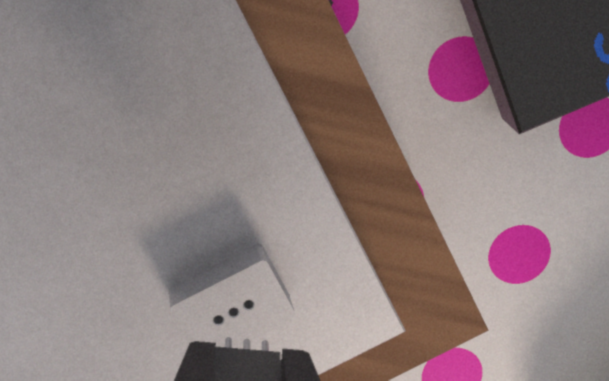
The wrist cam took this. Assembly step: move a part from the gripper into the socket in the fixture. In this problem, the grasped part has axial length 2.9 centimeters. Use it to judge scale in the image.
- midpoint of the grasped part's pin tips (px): (246, 341)
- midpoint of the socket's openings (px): (233, 312)
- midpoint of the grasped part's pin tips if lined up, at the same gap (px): (242, 354)

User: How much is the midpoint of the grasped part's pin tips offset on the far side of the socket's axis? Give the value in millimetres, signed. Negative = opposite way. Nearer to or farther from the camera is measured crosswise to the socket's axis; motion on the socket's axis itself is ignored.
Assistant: -1.8

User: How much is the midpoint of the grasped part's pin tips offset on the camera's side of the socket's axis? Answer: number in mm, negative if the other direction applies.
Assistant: 1.8

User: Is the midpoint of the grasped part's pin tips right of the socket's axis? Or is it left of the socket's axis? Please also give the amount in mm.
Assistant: right, 0.9 mm

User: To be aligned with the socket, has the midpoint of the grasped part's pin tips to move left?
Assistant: yes

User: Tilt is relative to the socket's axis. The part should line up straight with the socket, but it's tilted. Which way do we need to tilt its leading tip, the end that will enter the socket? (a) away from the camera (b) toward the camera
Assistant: b

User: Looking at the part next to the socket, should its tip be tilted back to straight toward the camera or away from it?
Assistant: Its tip should be tilted back toward the camera.

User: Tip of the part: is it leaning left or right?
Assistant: Right.

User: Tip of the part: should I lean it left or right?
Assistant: Left.

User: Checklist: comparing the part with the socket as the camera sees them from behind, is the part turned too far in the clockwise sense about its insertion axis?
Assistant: Yes
